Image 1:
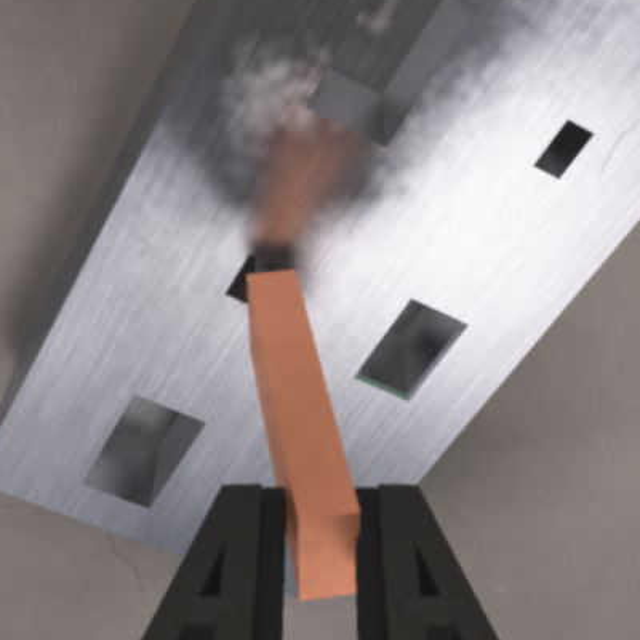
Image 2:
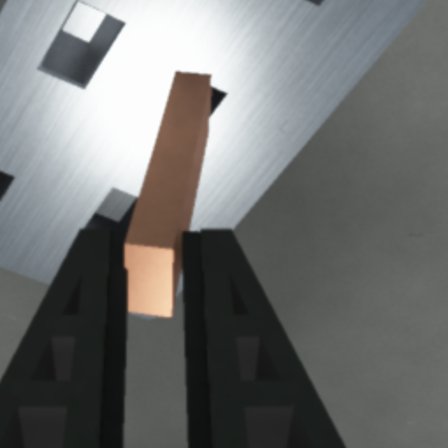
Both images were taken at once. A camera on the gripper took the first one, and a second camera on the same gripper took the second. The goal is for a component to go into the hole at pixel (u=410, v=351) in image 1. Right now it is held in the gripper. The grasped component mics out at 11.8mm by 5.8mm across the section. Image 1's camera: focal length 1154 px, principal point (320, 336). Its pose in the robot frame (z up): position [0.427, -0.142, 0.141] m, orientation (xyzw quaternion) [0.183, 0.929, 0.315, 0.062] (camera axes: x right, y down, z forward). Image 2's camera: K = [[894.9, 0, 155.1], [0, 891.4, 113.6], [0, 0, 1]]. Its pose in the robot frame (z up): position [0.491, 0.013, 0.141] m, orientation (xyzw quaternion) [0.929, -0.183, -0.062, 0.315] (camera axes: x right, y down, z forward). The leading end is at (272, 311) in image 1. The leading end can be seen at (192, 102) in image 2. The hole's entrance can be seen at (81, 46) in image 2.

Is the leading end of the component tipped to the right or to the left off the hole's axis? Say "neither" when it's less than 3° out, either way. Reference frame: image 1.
left
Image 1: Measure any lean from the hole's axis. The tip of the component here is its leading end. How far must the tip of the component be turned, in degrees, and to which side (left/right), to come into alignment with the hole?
10 degrees, right
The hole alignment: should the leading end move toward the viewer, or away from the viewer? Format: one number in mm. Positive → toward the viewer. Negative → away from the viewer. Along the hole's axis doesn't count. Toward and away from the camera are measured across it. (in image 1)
-9.2
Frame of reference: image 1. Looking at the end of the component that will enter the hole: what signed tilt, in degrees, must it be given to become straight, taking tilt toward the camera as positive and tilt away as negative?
-2°
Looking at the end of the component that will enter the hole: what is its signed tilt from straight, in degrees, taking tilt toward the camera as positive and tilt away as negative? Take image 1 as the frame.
2°
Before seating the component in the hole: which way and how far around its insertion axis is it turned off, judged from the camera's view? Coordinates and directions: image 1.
counterclockwise 29°
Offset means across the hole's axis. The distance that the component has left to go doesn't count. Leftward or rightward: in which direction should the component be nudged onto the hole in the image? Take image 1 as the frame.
Rightward
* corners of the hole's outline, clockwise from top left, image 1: (412, 302), (463, 326), (407, 397), (358, 376)
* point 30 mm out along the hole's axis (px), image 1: (427, 524)
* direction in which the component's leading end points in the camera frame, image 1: [-0.17, -0.62, 0.76]
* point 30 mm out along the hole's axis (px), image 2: (65, 174)
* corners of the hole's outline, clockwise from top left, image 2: (78, 3), (122, 23), (83, 86), (40, 68)
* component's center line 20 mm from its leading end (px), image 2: (172, 183)
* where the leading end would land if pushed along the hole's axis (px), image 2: (191, 91)
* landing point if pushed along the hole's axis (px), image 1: (272, 296)
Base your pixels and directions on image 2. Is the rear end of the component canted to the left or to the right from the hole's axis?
left
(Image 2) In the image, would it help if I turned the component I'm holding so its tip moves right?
No
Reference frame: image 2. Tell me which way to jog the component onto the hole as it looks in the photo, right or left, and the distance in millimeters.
Left, 17.6 millimeters
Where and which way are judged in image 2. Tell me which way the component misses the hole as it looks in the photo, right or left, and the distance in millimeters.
Right, 17.6 millimeters
